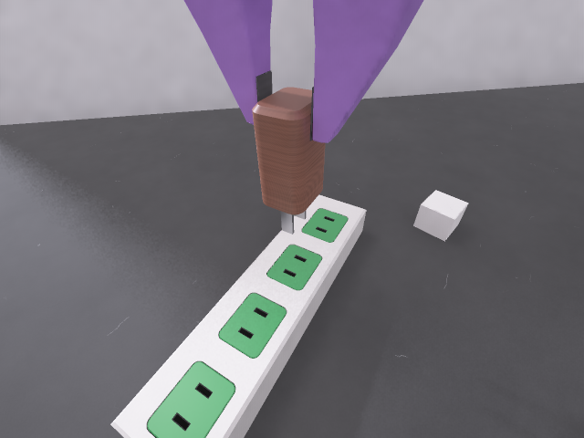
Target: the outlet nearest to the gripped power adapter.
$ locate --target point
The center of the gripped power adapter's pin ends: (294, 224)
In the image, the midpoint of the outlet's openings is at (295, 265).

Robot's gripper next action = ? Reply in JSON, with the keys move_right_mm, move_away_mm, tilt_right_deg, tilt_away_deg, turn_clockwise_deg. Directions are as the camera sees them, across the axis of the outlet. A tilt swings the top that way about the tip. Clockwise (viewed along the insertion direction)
{"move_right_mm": 0.0, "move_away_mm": 0.0, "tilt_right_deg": 0, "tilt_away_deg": 0, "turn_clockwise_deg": 0}
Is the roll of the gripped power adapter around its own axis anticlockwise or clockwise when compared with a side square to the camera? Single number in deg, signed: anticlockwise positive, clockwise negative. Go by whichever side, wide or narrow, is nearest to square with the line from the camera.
-31
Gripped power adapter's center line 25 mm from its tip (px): (293, 184)
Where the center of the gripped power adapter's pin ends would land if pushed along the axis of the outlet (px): (295, 265)
